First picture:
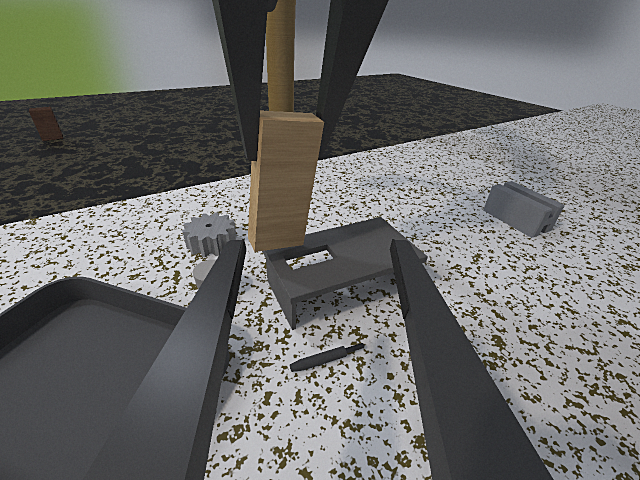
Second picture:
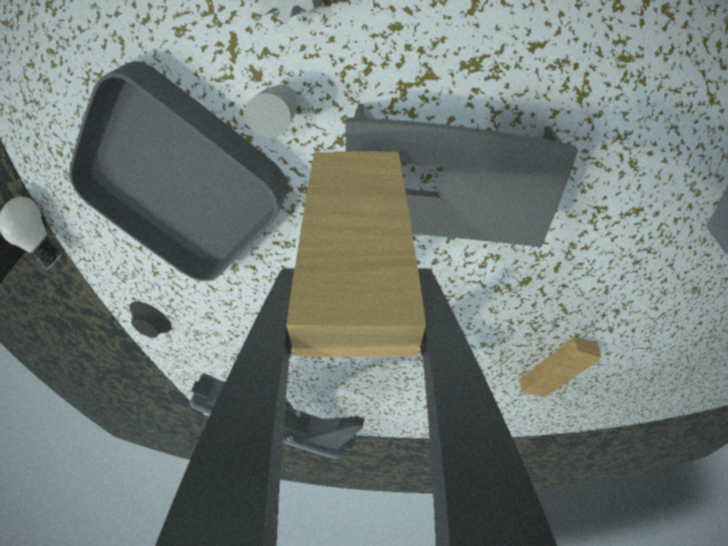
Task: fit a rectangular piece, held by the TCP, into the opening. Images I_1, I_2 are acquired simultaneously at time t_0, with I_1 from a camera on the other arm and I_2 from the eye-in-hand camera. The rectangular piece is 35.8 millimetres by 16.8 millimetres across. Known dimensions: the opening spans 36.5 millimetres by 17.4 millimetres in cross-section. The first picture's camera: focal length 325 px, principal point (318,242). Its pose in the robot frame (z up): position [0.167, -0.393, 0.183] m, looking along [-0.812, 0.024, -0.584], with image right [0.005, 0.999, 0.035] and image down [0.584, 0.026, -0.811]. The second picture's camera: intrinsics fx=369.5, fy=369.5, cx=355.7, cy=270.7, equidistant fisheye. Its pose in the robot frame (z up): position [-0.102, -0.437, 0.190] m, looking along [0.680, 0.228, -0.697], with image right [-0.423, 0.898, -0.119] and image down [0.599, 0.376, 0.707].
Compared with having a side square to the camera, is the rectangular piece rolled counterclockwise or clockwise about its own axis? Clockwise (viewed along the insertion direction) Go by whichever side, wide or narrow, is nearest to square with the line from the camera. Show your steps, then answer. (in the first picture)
Across its leading end, its midline runs from (251,244) to (298,238)
Square to the camera, that would run from (250,238) to (300,244)
So it's rolled about 23° counterclockwise
=> counterclockwise

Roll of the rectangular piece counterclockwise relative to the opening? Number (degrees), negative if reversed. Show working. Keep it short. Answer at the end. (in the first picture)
Across its leading end, its midline runs from (251,244) to (298,238)
Matched to the opening, that would run from (251,244) to (298,238)
So it's rolled about 0°
=> 0

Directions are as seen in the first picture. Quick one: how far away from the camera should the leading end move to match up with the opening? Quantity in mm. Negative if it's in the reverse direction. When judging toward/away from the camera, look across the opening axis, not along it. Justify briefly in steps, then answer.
The first picture: leading end at (275,241), opening at (310,256)
The second picture: leading end at (356,167), opening at (405,179)
Let g be the gap along the axis, d the offset away from the first picture's camera, and s the offset to the right in the first picture
s ≈ -24.8 mm
In the first picture it looks 10.1 mm out along the axis: 0.79 g + 0.62 d + 0.04 s = 10.1
In the second picture it looks -4.6 mm out along the axis: 0.51 g - 0.78 d + 0.36 s = -4.6
Solving: g = 12.2 mm, d = 2.4 mm
=> -2.4

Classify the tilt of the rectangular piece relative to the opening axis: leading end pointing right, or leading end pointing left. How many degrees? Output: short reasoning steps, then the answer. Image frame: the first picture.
Leading end at (275,241)
50 mm back along its center line: (282,176)
If it were straight, that would be at (272,176)
The difference has a component of 10.4 px right
At about 1.61 px/mm, that's 10.4 / 1.61 = 6.5 mm
Its tail end leans asin(6.5 / 50) = 7° that way, so its leading end points left
=> left, 7°

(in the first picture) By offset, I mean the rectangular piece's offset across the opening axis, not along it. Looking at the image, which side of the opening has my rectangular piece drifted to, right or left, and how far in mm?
Left, 24.8 mm

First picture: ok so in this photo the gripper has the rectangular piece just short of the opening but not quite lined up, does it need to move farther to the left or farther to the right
farther to the right

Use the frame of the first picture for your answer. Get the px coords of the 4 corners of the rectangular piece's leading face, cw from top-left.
(247,237), (294,232), (303,245), (254,252)

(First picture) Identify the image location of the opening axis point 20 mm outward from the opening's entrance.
(310,234)

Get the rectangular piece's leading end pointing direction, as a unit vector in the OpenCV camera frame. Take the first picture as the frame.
[-0.16, 0.81, 0.57]

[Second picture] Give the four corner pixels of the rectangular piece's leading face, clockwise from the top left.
(314,151), (398,151), (395,183), (316,183)

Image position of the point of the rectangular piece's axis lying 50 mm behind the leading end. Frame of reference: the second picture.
(356,247)

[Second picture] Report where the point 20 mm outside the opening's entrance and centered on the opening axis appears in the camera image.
(404,202)

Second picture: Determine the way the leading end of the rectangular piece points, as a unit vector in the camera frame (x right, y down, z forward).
[0.00, -0.75, 0.67]

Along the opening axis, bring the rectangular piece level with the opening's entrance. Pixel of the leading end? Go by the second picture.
(359,155)

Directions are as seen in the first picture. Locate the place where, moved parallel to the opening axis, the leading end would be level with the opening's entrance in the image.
(276,254)
